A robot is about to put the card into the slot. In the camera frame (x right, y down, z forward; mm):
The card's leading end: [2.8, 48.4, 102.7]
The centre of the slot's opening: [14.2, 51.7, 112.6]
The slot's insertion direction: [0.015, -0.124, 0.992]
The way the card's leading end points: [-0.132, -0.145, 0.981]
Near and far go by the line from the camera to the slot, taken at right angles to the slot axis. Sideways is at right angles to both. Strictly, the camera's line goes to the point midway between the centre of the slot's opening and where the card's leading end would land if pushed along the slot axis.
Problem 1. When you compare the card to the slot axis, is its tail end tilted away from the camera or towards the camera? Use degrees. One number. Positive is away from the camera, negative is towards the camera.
2

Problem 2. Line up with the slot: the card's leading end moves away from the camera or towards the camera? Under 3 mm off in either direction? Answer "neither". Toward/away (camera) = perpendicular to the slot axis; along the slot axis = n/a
away

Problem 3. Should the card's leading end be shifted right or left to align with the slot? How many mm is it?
right, 10.7 mm

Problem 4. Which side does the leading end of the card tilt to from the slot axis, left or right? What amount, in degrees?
left, 8°
